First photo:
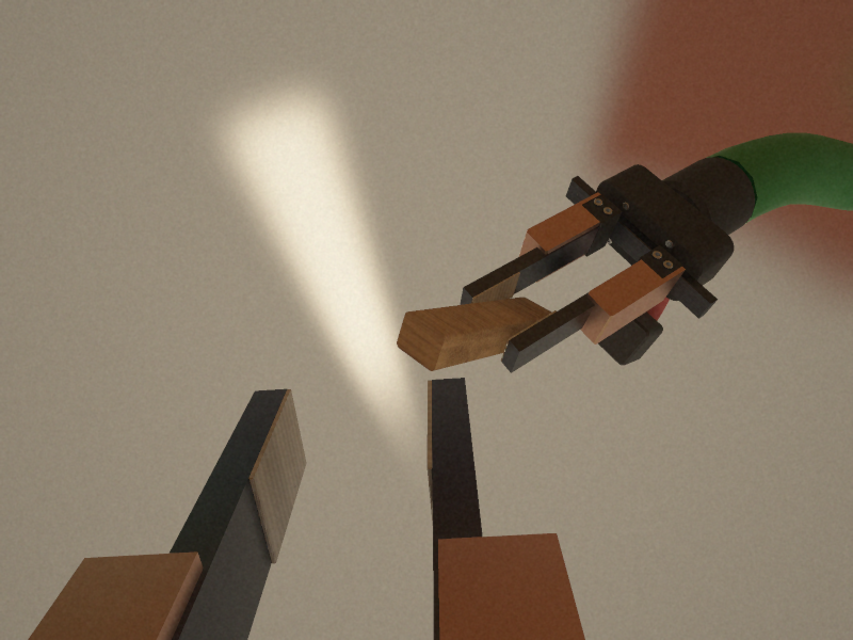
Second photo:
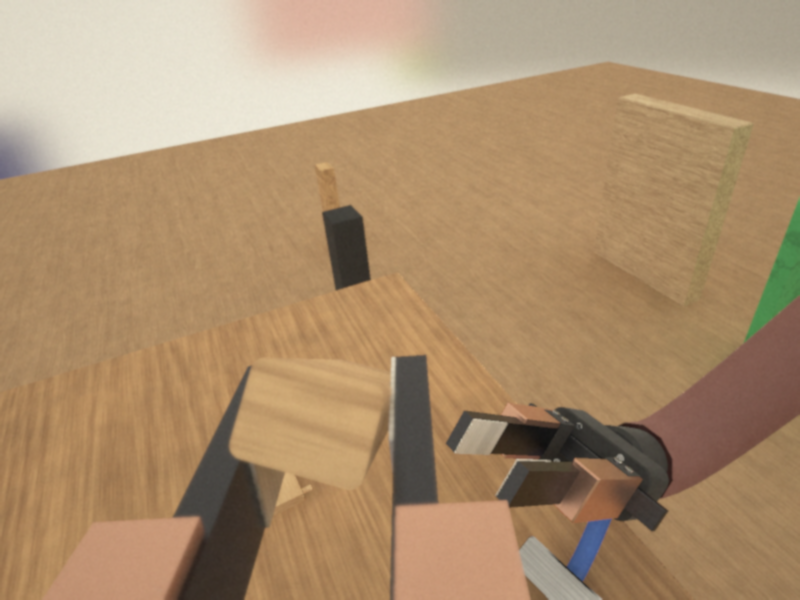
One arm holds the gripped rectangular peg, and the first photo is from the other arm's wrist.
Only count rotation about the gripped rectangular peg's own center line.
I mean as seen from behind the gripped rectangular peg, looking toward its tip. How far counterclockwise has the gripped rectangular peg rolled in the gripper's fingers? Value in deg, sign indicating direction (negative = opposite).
-18

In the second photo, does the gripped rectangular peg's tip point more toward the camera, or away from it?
Away
